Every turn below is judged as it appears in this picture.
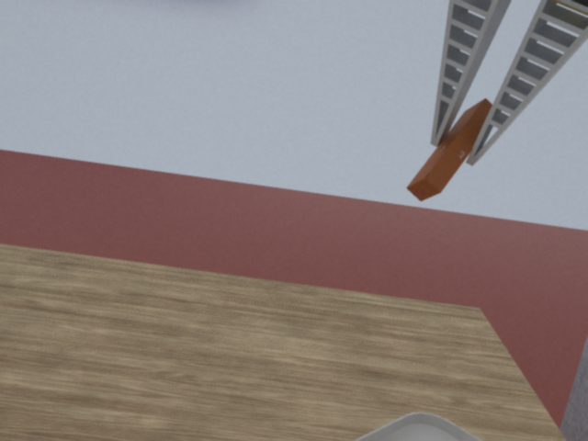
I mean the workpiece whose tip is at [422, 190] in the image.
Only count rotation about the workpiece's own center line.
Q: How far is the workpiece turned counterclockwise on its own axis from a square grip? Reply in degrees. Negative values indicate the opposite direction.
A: -27.4
